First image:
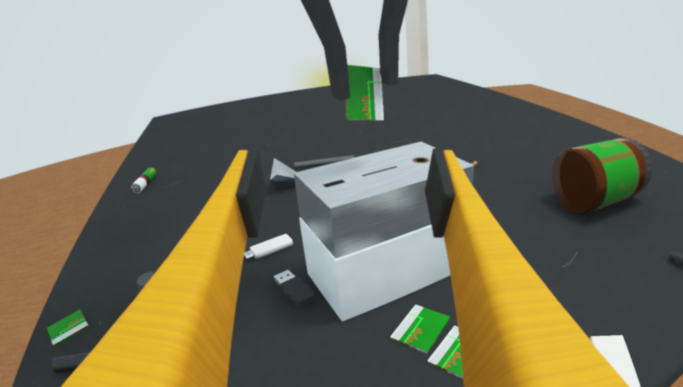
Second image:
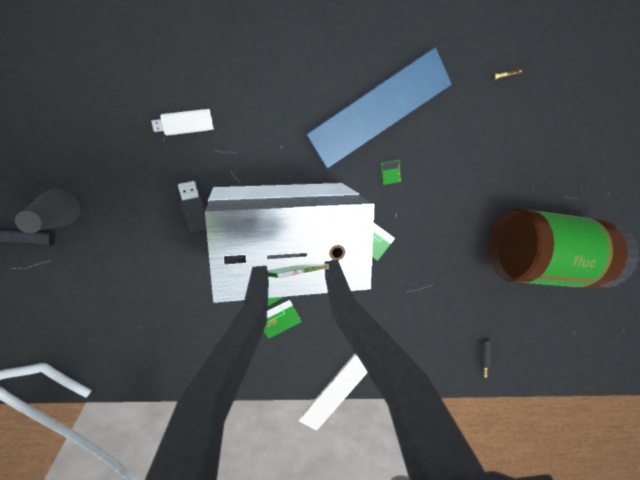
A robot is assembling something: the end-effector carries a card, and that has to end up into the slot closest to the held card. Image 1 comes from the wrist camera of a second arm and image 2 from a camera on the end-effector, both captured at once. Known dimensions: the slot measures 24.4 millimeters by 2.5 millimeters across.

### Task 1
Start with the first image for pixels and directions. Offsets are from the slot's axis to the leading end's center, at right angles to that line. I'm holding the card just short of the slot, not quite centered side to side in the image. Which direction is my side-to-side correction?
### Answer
Rightward.
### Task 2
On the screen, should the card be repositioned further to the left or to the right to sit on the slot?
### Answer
It should be repositioned further to the right.
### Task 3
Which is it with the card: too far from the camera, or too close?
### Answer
Too far from the camera, 1.3 mm.
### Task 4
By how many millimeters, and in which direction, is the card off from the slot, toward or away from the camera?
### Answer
1.3 mm away from the camera
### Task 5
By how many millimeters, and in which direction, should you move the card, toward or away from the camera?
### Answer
1.3 mm toward the camera
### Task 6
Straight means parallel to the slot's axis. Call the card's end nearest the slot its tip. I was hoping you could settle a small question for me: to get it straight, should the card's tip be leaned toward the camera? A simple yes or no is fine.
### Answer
No
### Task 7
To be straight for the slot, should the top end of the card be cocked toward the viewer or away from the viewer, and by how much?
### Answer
Toward the viewer, 22°
